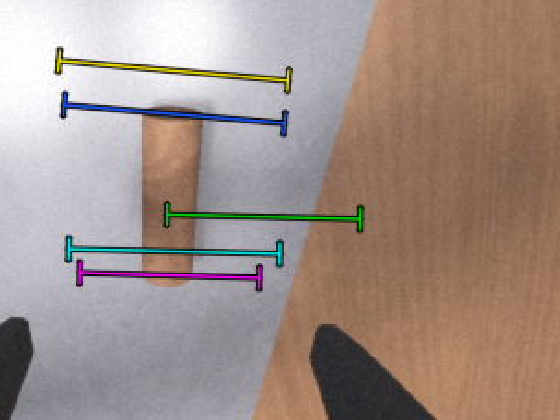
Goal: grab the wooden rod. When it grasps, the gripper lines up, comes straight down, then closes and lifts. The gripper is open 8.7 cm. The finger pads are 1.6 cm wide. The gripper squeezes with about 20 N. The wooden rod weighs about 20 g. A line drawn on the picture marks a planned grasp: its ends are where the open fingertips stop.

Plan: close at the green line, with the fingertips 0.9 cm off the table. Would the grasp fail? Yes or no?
Yes
